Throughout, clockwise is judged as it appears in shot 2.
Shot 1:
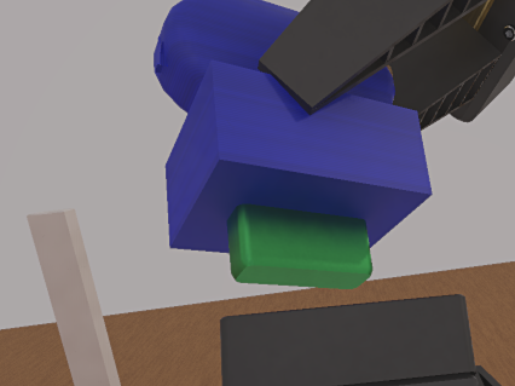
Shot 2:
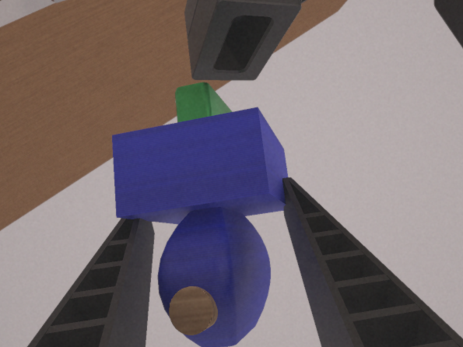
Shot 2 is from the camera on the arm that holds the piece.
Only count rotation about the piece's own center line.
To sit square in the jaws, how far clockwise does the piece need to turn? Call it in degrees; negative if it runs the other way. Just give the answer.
15
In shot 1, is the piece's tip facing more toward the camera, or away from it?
Toward
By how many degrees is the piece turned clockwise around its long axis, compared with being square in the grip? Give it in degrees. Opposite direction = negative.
-15
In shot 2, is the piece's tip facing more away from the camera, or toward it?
Away
